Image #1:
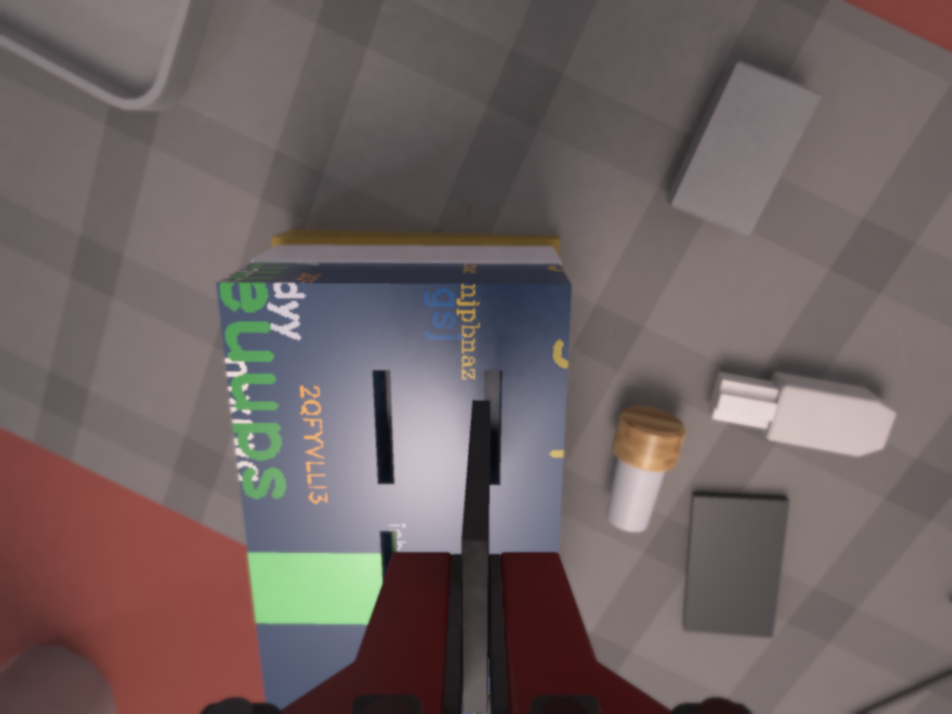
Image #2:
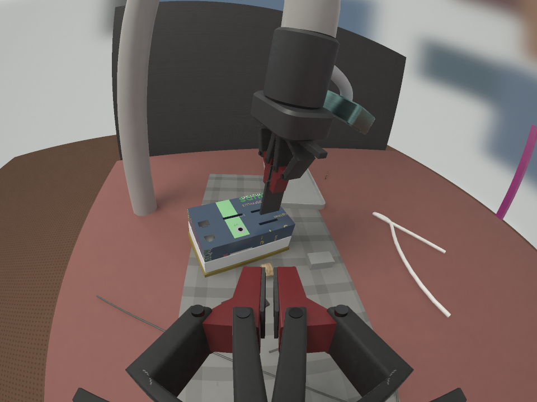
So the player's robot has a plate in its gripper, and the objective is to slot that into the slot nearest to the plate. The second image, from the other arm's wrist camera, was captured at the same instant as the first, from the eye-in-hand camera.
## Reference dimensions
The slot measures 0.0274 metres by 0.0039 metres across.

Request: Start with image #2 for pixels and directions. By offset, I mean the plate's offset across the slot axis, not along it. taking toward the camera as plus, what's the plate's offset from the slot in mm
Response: -1.6 mm
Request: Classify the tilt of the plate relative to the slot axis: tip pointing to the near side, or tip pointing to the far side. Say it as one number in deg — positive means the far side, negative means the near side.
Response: -1
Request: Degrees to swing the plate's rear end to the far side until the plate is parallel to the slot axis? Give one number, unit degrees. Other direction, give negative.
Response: -1
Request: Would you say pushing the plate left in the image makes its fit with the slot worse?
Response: Yes
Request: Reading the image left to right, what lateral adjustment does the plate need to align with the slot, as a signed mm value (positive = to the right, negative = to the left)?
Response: +1.9 mm
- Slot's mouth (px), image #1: (492, 429)
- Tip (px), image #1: (481, 463)
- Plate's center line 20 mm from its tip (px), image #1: (479, 515)
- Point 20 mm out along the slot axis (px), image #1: (494, 472)
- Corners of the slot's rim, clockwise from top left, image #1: (484, 370), (502, 370), (500, 485), (483, 485)
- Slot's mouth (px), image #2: (268, 221)
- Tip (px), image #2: (269, 212)
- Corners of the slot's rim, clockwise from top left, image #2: (258, 223), (276, 218), (278, 220), (259, 225)
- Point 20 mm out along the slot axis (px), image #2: (271, 210)
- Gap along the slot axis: 15.2 mm
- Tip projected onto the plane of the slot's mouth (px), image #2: (267, 220)
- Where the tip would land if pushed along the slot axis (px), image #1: (481, 431)
